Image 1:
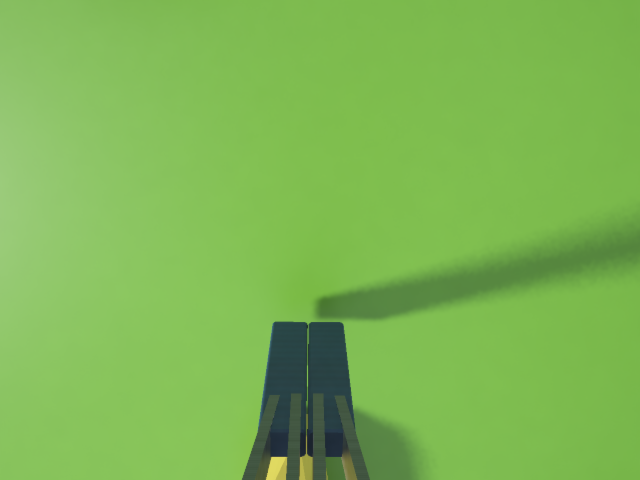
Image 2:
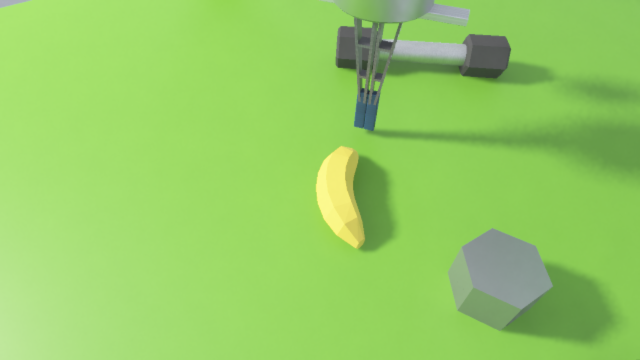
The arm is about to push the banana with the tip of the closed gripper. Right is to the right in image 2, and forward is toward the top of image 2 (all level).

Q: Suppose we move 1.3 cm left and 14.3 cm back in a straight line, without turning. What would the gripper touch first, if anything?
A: The banana
